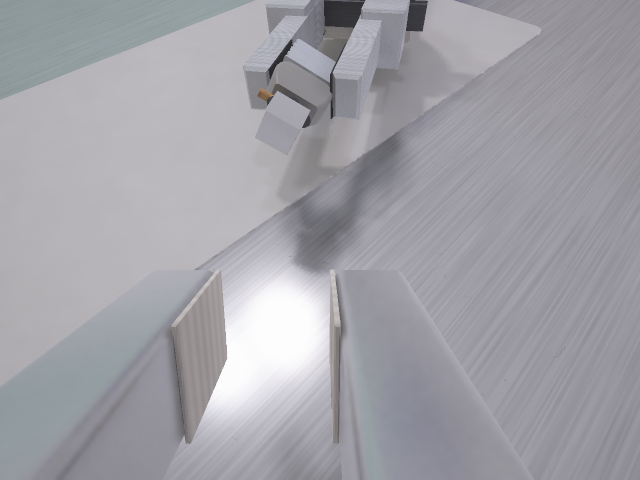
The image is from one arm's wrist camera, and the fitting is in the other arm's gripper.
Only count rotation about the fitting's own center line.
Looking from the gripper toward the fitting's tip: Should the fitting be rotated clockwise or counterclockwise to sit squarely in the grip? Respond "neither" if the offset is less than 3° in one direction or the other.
clockwise
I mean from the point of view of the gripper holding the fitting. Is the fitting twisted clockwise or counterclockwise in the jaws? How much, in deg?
counterclockwise, 28.0°
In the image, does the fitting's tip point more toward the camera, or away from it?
toward
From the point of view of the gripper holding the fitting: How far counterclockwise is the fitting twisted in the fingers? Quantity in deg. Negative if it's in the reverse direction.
28.0
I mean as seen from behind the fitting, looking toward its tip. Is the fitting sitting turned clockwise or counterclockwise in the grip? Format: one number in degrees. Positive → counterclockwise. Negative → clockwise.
28.0
